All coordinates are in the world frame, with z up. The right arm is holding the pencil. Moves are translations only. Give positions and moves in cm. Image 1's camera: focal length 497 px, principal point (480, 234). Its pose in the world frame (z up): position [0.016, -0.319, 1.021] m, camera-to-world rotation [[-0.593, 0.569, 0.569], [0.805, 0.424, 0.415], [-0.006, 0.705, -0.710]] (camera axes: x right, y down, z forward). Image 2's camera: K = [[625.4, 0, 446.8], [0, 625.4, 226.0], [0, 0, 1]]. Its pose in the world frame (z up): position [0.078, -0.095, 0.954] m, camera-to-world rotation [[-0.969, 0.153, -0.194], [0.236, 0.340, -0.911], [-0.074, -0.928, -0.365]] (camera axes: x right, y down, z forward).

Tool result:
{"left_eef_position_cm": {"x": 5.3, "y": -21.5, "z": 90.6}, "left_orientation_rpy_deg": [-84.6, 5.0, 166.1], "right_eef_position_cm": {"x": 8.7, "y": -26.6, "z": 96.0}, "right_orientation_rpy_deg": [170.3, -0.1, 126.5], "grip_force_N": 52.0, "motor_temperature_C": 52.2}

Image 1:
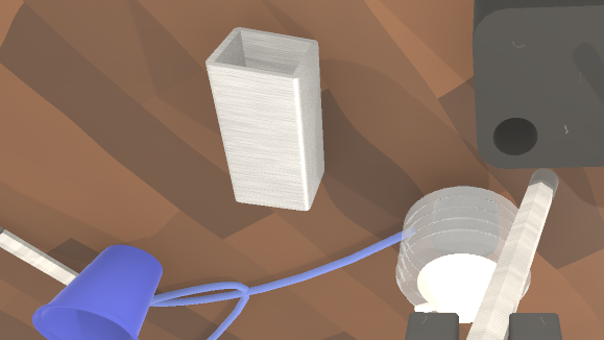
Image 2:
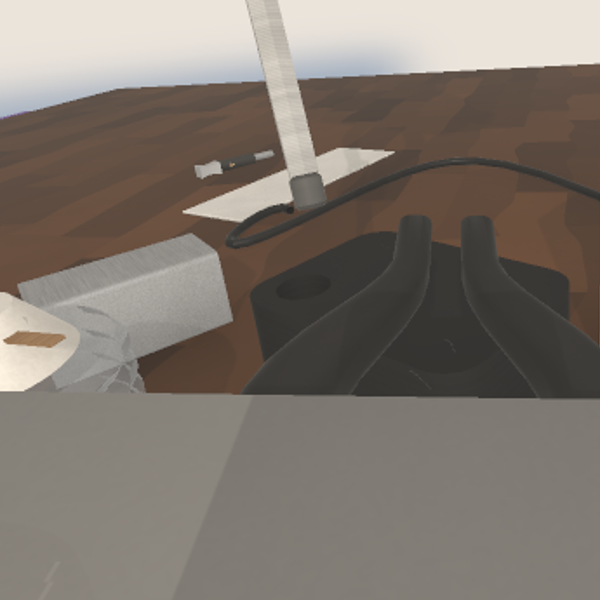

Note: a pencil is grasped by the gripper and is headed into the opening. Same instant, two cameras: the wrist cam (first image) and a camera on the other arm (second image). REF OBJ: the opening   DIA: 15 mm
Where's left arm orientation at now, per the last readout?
[-84.6, 5.0, 166.1]

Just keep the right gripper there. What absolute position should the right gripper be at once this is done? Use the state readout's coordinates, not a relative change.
{"x": 8.7, "y": -26.6, "z": 96.0}

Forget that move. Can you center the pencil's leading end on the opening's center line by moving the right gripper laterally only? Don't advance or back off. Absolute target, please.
{"x": 9.3, "y": -27.2, "z": 96.0}
